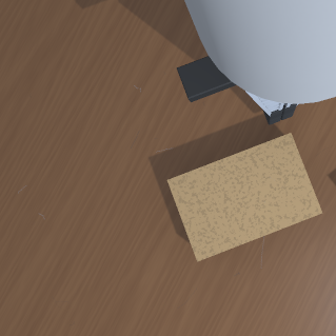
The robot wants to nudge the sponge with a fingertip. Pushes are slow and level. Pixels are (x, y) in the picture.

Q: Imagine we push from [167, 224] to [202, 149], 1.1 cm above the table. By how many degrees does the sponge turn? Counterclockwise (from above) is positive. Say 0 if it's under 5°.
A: -34
